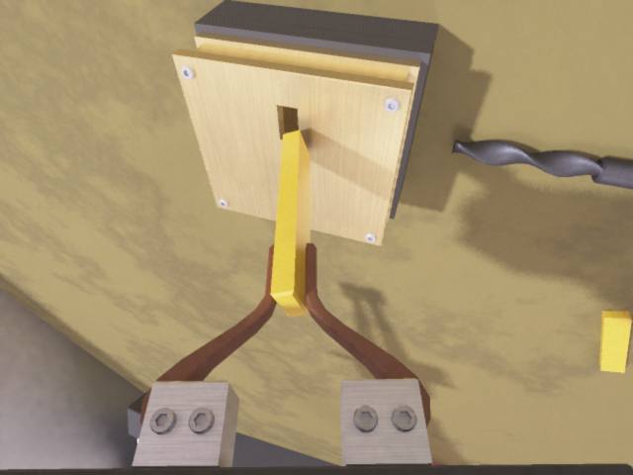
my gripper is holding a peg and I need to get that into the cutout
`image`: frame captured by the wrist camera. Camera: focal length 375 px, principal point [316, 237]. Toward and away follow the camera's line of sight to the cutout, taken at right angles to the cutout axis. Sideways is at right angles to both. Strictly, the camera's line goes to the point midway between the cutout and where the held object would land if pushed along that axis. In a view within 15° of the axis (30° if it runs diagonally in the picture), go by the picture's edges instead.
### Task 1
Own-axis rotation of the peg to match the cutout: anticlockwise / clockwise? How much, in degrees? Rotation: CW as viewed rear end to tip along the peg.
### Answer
Clockwise, 16°

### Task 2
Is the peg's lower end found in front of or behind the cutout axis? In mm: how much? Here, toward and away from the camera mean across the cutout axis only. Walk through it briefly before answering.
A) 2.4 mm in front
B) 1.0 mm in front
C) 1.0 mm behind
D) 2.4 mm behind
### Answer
Tip at [297, 144], cutout at [288, 124]
Gap along the axis ≈ 4.2 mm
Pushed straight in, it lands at [300, 138]
Its miss has a component of 4.9 px away from the viewer
Scale that way ≈ 2.0 px/mm
Offset = 4.9 / 2.0 = 2.4 mm
Answer: D

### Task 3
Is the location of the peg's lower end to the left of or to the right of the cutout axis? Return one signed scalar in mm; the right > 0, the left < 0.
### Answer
6.9

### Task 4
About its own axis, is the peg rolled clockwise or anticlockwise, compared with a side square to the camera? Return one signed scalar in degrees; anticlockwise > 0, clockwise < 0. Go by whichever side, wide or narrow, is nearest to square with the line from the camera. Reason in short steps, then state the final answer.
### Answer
Across its tip, its midline runs from [291, 146] to [303, 143]
Square to the camera, that would run from [290, 144] to [303, 145]
So it's rolled about 21° anticlockwise
Answer: 21

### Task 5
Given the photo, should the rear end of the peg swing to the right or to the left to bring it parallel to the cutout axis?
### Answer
Left

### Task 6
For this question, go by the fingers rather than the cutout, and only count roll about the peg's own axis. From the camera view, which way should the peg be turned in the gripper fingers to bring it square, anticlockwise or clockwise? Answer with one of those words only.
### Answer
clockwise

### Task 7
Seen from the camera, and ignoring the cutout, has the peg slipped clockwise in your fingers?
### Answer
No

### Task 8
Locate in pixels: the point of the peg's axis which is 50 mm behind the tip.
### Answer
[293, 248]

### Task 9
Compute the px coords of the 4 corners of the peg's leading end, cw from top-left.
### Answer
[285, 134], [298, 131], [307, 155], [296, 157]

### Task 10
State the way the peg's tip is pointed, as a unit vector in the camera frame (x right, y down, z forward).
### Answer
[-0.01, -0.79, 0.62]

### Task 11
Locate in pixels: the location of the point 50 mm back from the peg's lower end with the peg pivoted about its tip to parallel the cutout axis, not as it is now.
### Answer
[242, 239]
